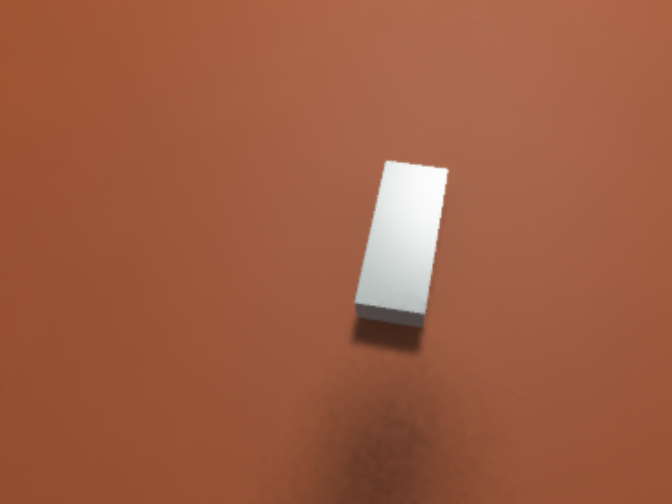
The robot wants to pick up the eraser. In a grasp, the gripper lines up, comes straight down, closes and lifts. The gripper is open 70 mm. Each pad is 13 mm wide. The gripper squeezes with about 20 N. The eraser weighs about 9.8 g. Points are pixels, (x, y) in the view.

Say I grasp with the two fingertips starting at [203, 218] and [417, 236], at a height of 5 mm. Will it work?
No
